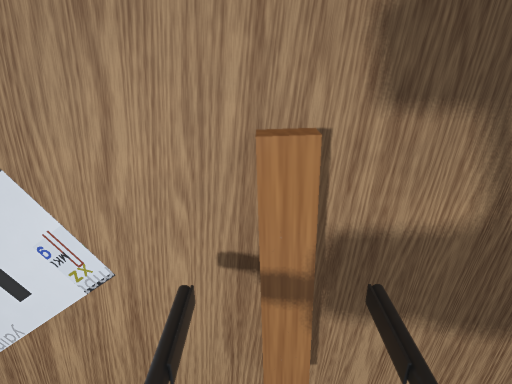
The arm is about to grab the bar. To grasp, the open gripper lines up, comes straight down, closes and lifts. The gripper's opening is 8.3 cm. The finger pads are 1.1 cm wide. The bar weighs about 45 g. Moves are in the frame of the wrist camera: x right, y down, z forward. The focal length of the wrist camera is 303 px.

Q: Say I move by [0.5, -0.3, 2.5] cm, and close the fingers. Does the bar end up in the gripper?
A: Yes

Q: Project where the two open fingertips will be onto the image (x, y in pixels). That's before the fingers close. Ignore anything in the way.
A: [212, 274] and [359, 273]
